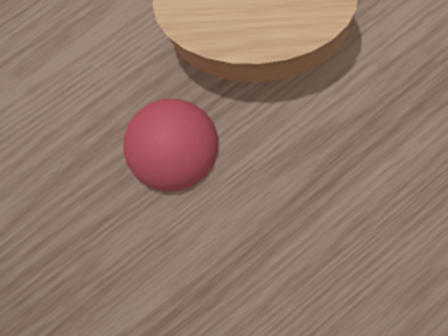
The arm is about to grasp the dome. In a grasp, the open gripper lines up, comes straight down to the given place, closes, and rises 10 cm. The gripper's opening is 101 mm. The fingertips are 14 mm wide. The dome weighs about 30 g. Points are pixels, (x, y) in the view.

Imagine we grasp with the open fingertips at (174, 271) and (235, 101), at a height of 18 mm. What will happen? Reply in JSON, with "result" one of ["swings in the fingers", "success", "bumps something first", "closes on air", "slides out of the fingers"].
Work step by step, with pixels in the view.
Way in: clear.
Between the pads: nothing. They close 2 mm to the side of it.
Answer: {"result": "closes on air"}
